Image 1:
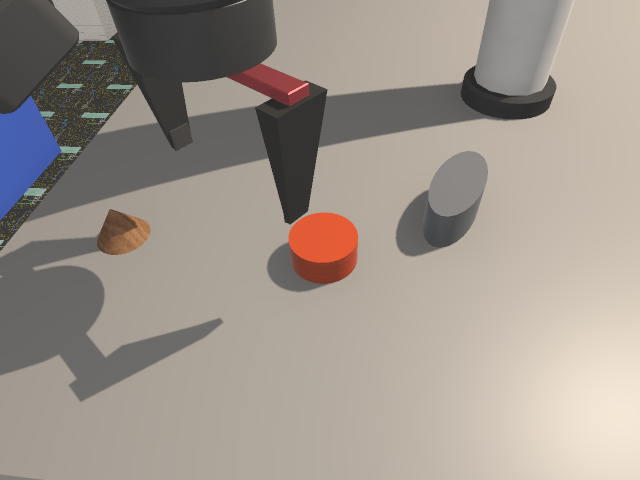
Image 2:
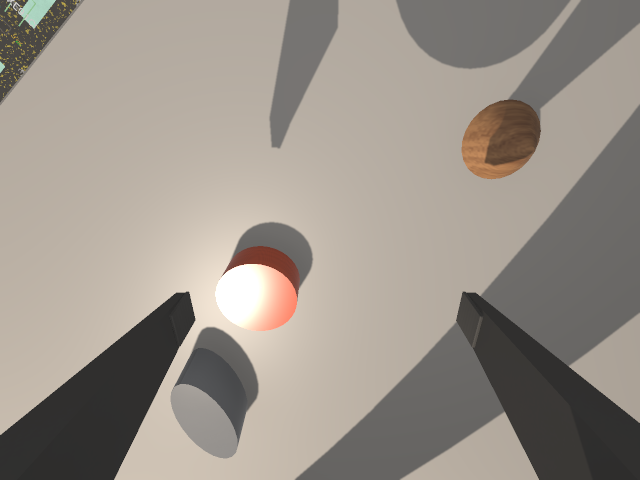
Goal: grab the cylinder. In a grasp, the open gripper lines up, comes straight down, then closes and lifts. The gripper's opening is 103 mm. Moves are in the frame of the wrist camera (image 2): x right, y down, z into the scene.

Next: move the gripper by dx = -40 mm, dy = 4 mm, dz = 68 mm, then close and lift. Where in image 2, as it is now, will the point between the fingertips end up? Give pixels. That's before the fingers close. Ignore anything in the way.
(257, 287)

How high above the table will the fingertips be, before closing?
14 mm

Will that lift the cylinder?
Yes.

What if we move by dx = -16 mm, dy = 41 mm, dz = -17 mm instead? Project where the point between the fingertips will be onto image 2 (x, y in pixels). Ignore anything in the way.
(276, 439)

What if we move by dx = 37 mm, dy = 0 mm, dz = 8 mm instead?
(413, 301)
